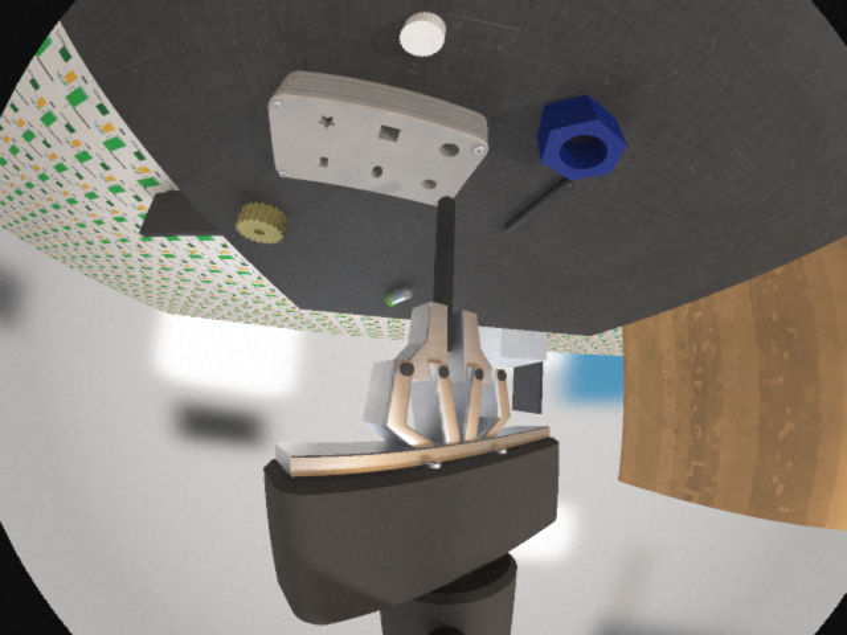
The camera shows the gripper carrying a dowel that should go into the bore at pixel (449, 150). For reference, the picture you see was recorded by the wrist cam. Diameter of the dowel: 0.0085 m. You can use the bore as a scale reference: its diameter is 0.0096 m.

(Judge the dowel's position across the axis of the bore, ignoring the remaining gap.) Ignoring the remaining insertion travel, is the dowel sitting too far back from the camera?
Yes.
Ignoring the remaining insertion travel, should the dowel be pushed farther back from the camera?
No.
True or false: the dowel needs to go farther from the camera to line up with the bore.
False
